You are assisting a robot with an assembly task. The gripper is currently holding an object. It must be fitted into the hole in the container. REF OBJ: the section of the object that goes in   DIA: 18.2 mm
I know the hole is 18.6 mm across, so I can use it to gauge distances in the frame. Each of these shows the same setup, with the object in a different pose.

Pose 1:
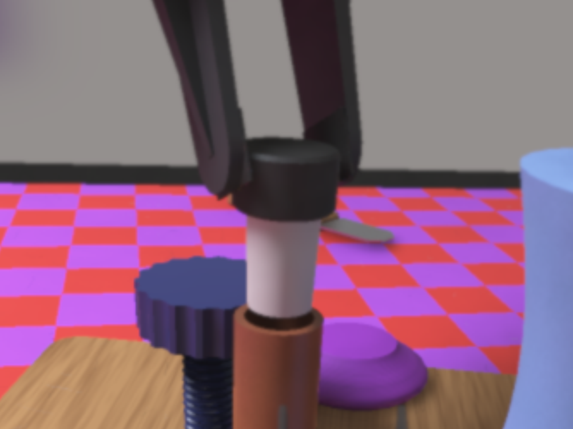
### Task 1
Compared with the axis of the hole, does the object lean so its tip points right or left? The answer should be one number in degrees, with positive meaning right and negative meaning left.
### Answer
0
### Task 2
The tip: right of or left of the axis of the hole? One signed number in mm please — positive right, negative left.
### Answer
0
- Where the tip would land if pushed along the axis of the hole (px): (279, 316)

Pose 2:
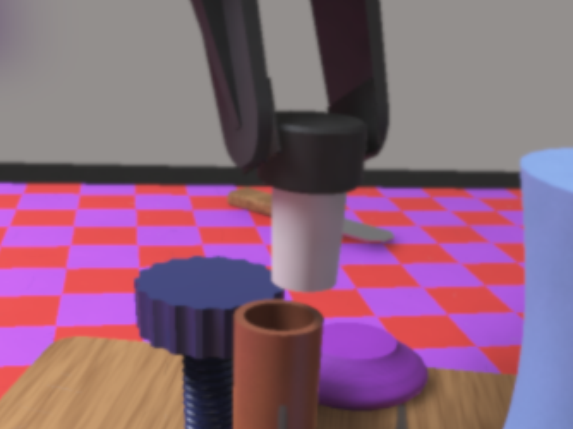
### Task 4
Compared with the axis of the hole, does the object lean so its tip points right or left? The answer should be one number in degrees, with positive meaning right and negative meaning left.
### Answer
0
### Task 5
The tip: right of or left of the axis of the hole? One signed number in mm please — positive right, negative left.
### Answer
+6
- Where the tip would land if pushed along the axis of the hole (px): (302, 314)

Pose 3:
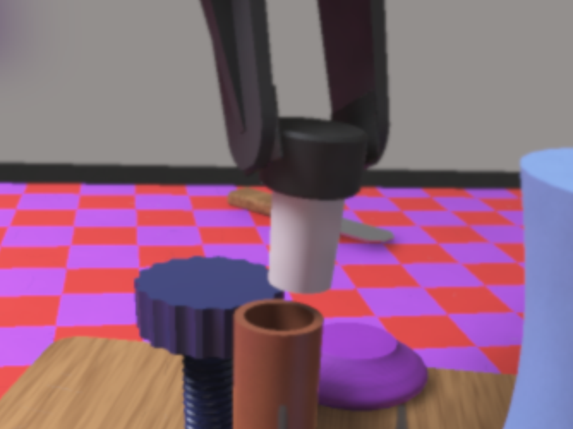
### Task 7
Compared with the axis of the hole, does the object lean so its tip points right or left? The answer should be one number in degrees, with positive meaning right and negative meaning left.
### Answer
-2
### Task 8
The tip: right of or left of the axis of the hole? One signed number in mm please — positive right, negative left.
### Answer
+5
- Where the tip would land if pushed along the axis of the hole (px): (298, 307)

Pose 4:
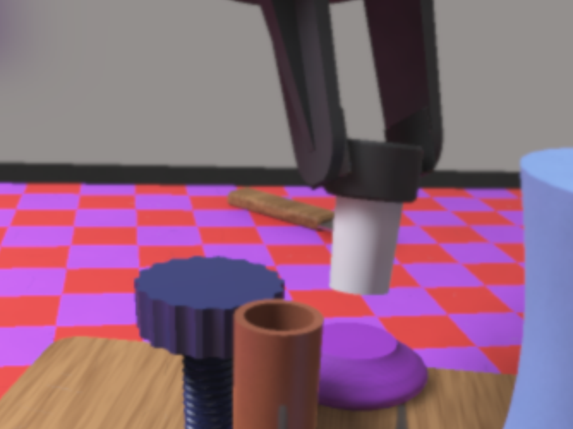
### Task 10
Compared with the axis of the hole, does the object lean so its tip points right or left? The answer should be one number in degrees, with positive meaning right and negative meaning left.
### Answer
-2
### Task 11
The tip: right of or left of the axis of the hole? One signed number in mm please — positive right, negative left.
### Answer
+21
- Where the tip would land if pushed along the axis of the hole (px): (358, 295)

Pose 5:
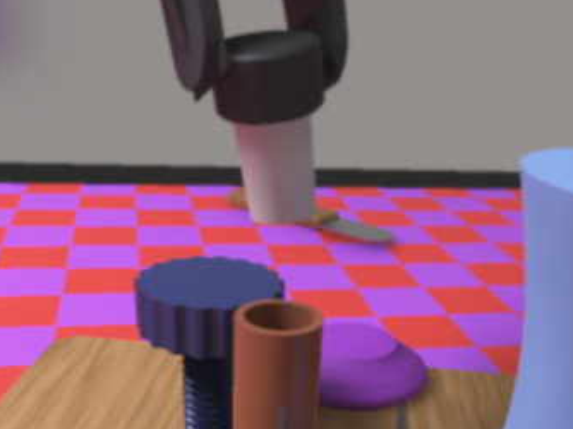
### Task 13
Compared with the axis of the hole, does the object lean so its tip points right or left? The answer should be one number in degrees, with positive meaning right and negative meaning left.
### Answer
+9
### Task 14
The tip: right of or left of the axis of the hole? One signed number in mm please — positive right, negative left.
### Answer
0
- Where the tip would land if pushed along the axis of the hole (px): (279, 305)

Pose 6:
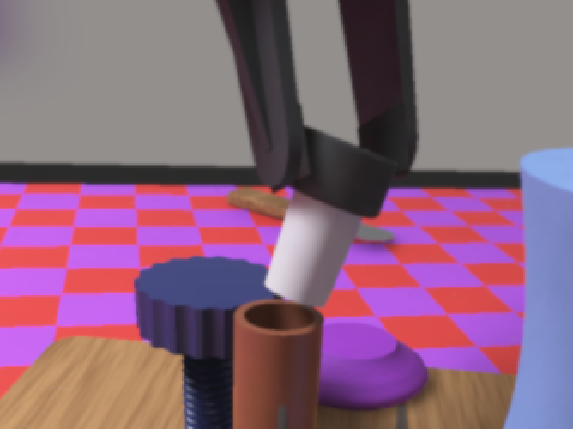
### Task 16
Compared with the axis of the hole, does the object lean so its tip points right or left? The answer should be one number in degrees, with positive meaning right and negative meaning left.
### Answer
-17
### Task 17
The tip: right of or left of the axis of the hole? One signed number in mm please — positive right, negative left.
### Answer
+4
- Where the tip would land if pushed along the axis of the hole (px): (294, 315)

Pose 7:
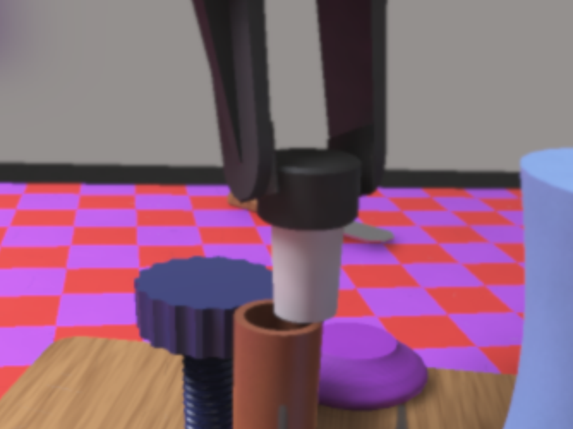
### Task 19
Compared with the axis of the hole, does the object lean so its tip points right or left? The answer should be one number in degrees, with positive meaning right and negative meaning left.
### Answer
+2
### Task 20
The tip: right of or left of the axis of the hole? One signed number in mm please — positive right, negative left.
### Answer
+7
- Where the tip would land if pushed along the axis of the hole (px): (305, 311)

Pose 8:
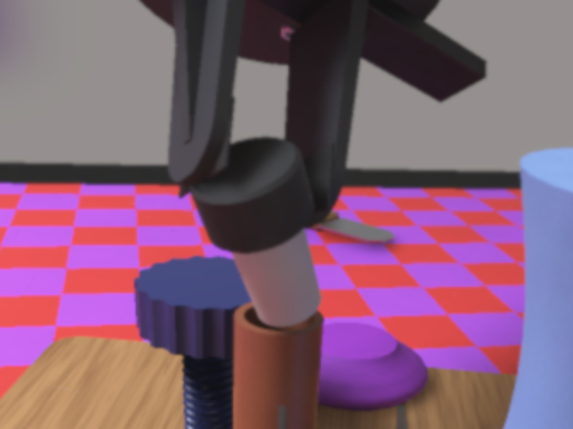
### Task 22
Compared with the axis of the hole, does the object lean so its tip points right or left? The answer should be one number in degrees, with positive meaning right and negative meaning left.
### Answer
+17
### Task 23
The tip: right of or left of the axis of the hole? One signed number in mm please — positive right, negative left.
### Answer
+2
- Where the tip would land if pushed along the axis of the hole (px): (288, 323)
